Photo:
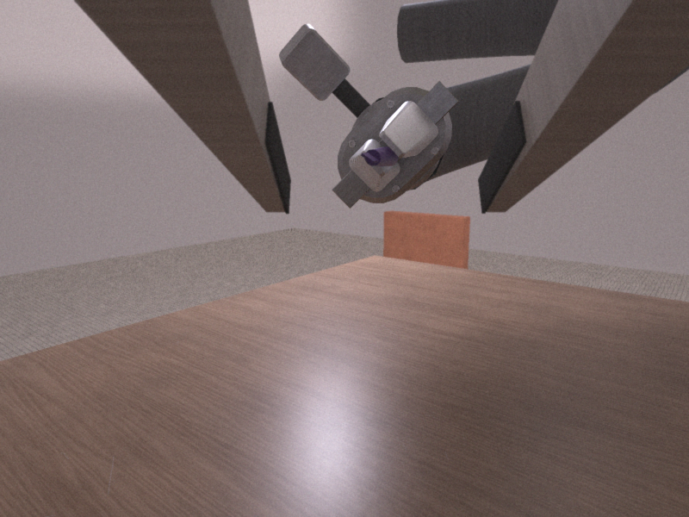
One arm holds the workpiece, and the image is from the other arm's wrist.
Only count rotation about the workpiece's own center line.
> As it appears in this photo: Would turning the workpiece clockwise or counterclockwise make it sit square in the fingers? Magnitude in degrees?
Clockwise, 11°

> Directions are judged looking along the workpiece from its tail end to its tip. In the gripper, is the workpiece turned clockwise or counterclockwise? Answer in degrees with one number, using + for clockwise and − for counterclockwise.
11
